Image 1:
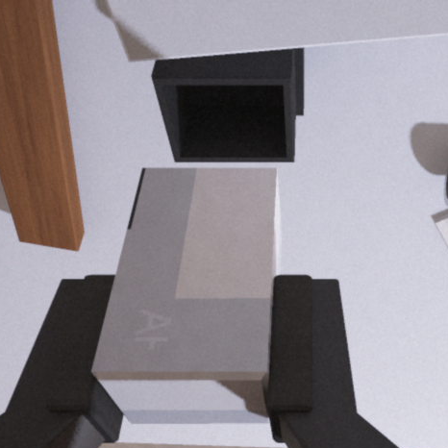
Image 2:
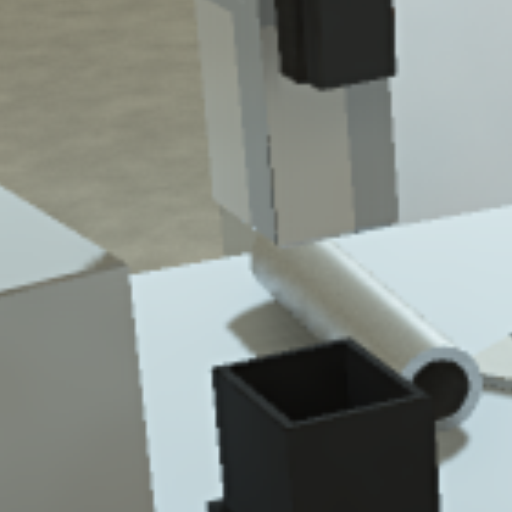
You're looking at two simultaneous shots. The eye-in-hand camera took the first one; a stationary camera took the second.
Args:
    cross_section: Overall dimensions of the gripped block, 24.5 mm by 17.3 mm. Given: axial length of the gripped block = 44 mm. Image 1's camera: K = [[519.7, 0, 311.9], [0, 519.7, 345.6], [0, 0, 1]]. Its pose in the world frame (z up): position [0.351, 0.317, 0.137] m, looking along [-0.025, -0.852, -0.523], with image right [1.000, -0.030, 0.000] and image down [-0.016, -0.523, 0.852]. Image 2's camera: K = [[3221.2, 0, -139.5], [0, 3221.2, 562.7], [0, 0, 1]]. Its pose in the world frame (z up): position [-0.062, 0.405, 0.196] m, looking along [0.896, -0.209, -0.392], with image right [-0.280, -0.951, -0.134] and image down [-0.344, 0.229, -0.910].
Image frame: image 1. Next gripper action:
It's lined up and straight, so guide it straight in.
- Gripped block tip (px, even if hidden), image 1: (217, 200)
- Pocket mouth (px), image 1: (228, 123)
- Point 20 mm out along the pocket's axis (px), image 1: (220, 186)
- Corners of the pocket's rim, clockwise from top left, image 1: (161, 85), (283, 85), (286, 157), (180, 157)
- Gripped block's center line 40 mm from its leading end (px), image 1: (193, 380)
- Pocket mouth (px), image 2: (319, 380)
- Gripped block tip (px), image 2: (304, 216)
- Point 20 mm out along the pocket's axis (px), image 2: (307, 244)
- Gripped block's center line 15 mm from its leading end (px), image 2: (296, 109)
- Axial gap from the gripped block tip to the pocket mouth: 24.2 mm
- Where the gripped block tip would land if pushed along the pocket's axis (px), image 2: (318, 381)
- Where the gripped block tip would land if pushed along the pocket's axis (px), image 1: (227, 123)
